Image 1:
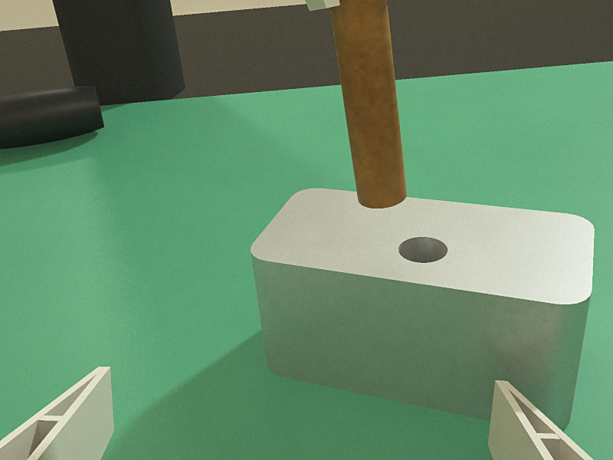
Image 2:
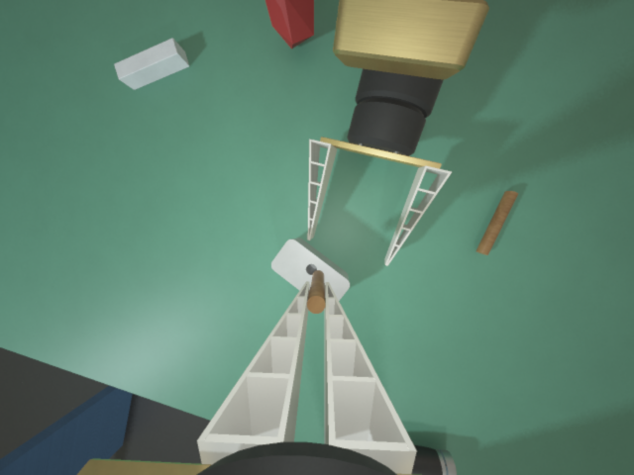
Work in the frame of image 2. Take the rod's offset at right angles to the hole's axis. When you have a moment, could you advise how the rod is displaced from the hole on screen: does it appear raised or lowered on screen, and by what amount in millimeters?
Lowered, 3.3 mm

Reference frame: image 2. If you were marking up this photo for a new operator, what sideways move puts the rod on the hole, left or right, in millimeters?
Left, 9.8 mm

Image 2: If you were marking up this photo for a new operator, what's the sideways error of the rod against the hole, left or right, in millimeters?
Right, 9.8 mm

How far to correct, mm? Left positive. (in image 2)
9.8 mm

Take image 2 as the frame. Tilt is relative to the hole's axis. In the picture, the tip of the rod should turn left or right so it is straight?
right

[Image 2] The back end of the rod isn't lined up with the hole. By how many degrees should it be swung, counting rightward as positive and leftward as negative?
-4.9°

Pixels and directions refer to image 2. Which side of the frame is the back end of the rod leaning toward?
Right
